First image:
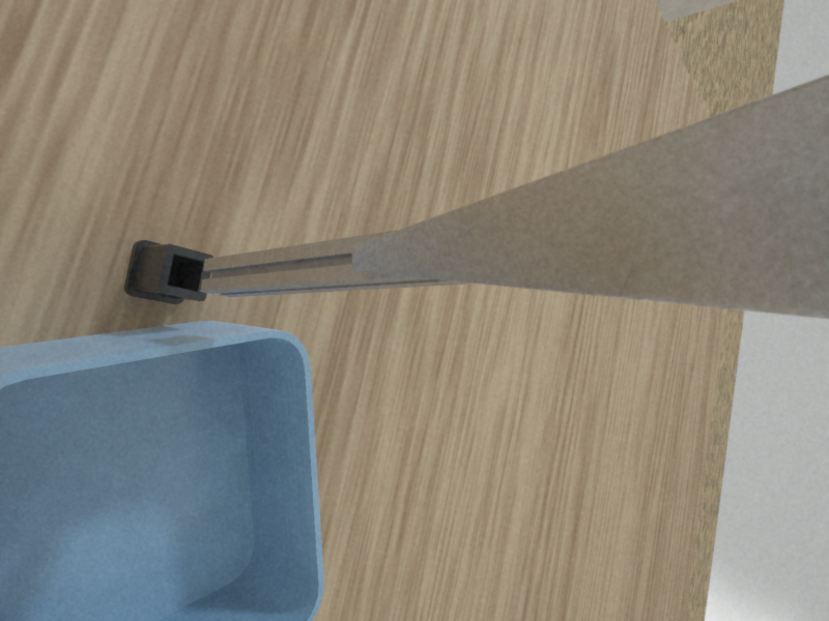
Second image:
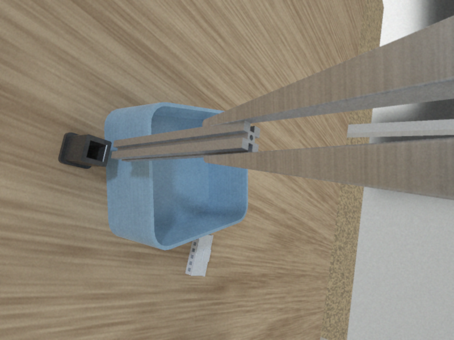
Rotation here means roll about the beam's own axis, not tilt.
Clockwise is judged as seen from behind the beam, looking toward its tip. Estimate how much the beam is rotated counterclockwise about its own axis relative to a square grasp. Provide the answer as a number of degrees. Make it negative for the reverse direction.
-13

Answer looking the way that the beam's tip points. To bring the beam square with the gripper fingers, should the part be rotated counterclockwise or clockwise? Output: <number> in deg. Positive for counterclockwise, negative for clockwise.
13

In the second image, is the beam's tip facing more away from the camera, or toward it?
away

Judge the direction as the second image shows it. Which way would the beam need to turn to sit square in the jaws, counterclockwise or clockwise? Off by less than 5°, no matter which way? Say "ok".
counterclockwise
